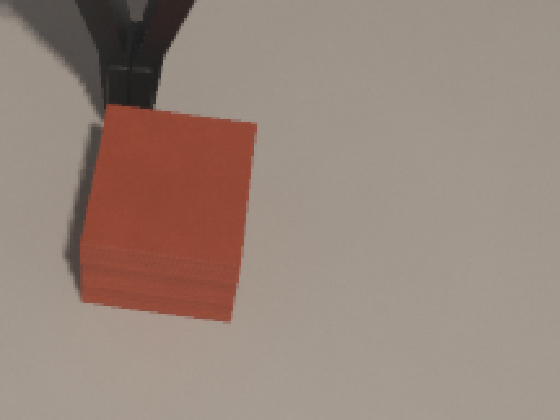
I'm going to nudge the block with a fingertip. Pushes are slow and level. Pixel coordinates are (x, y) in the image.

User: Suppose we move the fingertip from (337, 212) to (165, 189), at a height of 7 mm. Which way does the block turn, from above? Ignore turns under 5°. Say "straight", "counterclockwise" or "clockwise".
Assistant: counterclockwise
